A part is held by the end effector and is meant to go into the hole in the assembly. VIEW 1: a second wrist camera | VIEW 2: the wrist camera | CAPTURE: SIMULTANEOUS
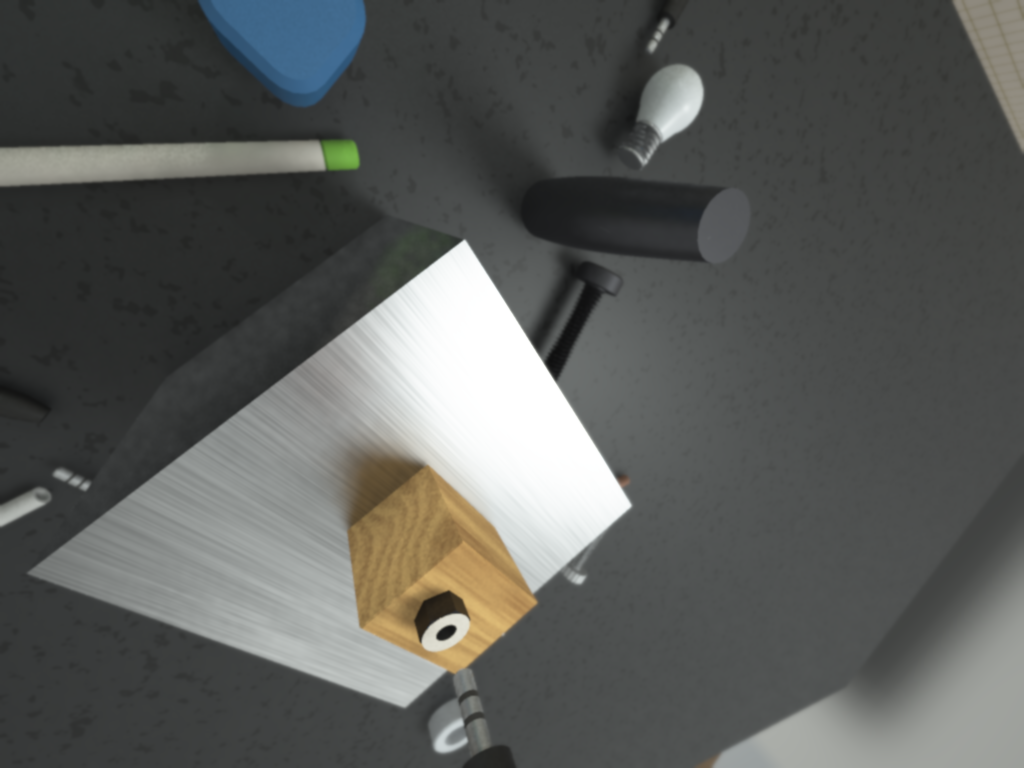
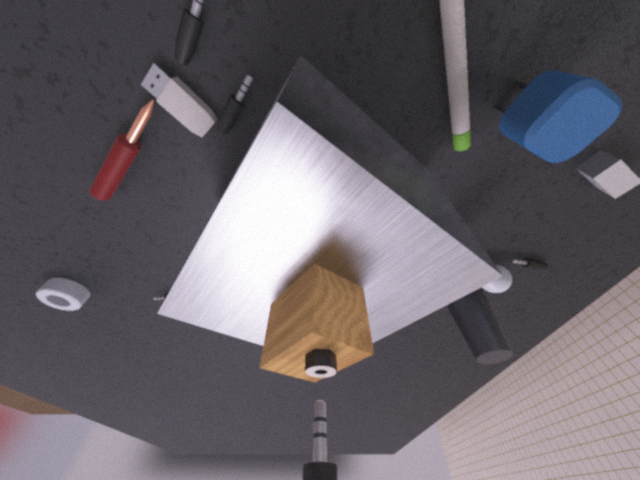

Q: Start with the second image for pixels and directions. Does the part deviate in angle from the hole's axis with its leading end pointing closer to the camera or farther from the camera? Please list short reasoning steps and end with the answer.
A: Leading end at (320, 401)
10 mm back along its center line: (320, 445)
If it were straight, that would be at (320, 445)
The difference has a component of 0.5 px closer to the camera
At about 0.68 px/mm, that's 0.5 / 0.68 = 0.7 mm
Its back end leans asin(0.7 / 10) = 4° that way, so its leading end points farther from the camera
Answer: Farther

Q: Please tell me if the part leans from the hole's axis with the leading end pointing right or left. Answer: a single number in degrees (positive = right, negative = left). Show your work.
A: Leading end at (320, 401)
10 mm back along its center line: (320, 445)
If it were straight, that would be at (320, 445)
The difference has a component of 0.0 px left
At about 3.83 px/mm, that's 0.0 / 3.83 = 0.0 mm
Its back end leans asin(0.0 / 10) = 0° that way
Answer: 0

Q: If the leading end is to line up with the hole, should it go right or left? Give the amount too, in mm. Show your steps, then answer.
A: Leading end at (320, 401), hole at (321, 371)
Gap along the axis ≈ 7.9 mm
Pushed straight in, it lands at (320, 372)
Its miss has a component of 1.0 px left
Scale that way ≈ 3.17 px/mm
Offset = 1.0 / 3.17 = 0.3 mm
Answer: 0.3 mm right
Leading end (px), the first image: (461, 672)
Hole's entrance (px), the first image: (446, 632)
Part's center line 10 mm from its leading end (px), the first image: (477, 735)
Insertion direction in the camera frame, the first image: [-0.42, -0.38, 0.82]
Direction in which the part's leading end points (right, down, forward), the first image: [-0.36, -0.37, 0.86]
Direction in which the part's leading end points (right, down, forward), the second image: [0.00, -0.61, 0.79]
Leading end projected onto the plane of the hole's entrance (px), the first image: (449, 633)

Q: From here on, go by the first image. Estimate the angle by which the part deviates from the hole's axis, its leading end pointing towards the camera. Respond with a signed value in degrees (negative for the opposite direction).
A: -2
